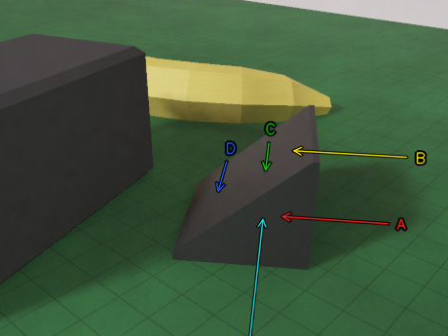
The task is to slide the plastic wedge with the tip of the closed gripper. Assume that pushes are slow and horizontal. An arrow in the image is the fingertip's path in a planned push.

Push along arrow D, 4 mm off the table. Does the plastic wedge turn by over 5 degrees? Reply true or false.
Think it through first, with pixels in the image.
The push goes from (226, 161) to (218, 191).
In the image, it goes mostly down.
The center of mass is at (265, 193). Projected to the push's height, it's at (264, 214).
The push's line passes left of the center of mass.
Pushing down, left of the center of mass, turns it counterclockwise.
Answer: true
